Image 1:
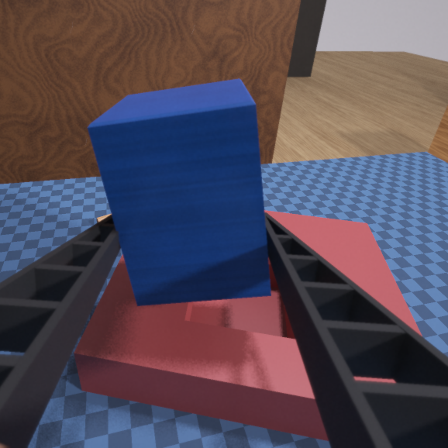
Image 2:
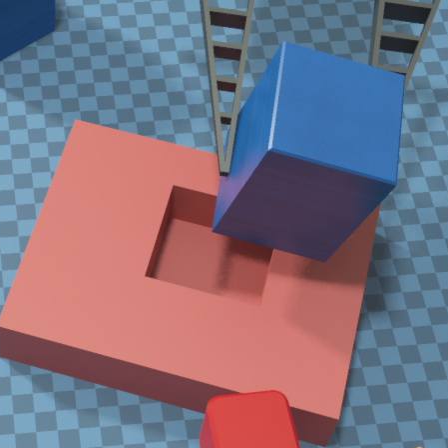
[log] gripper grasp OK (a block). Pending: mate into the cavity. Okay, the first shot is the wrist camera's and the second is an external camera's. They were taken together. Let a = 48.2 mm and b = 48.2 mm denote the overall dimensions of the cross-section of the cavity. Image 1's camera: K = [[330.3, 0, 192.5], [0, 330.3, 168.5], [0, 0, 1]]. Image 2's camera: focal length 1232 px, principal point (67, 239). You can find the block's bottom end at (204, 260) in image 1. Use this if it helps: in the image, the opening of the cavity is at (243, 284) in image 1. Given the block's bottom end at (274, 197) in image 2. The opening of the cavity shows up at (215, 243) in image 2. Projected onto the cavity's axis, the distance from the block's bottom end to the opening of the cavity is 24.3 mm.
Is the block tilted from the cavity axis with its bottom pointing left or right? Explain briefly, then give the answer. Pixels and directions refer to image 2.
Bottom at (274, 197)
50 mm back along its center line: (321, 135)
If it were straight, that would be at (296, 117)
The difference has a component of 28.4 px right
At about 2.77 px/mm, that's 28.4 / 2.77 = 10.3 mm
Its tail end leans asin(10.3 / 50) = 12° that way, so its bottom points left
Answer: Left
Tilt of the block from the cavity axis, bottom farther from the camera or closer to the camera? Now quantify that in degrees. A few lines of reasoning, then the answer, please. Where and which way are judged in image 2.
Bottom at (274, 197)
50 mm back along its center line: (321, 135)
If it were straight, that would be at (296, 117)
The difference has a component of 9.3 px closer to the camera
At about 2.1 px/mm, that's 9.3 / 2.1 = 4.4 mm
Its tail end leans asin(4.4 / 50) = 5° that way, so its bottom points farther from the camera
Answer: Farther, 5°
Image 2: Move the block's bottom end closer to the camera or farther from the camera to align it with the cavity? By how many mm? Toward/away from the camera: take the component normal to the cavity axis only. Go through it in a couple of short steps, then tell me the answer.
Image 2: bottom at (274, 197), cavity at (215, 243)
Image 1: bottom at (204, 260), cavity at (243, 284)
Let g be the gap along the axis, d the offset away from image 2's camera, and s the offset to the right in image 2
s ≈ 18.8 mm
In image 2 it looks 23.2 mm out along the axis: 0.56 g + 0.83 d - 0.03 s = 23.2
In image 1 it looks 6.1 mm out along the axis: 0.68 g - 0.73 d - 0.09 s = 6.1
Solving: g = 24.5 mm, d = 12.1 mm
Answer: Closer, 12.1 mm
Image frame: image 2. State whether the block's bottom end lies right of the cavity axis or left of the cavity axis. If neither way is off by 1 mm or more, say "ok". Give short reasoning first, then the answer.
Bottom at (274, 197), cavity at (215, 243)
Gap along the axis ≈ 24.3 mm
Pushed straight in, it lands at (265, 230)
Its miss has a component of 45.6 px right
Scale that way ≈ 2.42 px/mm
Offset = 45.6 / 2.42 = 18.8 mm
Answer: Right
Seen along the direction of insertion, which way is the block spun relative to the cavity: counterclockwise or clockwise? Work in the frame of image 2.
It's spun counterclockwise.
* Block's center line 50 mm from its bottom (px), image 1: (185, 146)
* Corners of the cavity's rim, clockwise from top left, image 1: (200, 243), (290, 256), (301, 340), (184, 320)
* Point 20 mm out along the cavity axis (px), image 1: (248, 253)
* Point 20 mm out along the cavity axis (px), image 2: (221, 216)
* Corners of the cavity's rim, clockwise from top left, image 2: (173, 184), (283, 212), (260, 306), (144, 276)
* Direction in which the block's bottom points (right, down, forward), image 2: [-0.19, 0.42, 0.89]
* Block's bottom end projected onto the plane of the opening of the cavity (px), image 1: (201, 300)
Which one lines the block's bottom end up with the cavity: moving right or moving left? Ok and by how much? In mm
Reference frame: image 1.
Right, 18.3 mm
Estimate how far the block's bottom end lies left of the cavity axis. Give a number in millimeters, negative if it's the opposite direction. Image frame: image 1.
18.3
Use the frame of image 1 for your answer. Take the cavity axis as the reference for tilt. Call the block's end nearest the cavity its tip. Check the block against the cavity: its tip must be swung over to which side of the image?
Left
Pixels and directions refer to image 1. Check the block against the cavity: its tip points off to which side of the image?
Right
